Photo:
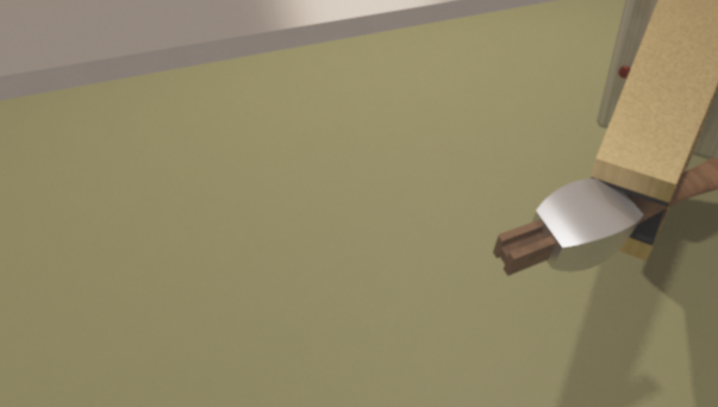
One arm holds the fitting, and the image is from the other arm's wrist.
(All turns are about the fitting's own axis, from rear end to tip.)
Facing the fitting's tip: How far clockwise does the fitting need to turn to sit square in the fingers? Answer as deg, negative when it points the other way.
-11
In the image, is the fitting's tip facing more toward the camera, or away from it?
toward
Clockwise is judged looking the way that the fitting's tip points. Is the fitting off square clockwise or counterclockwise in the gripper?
counterclockwise
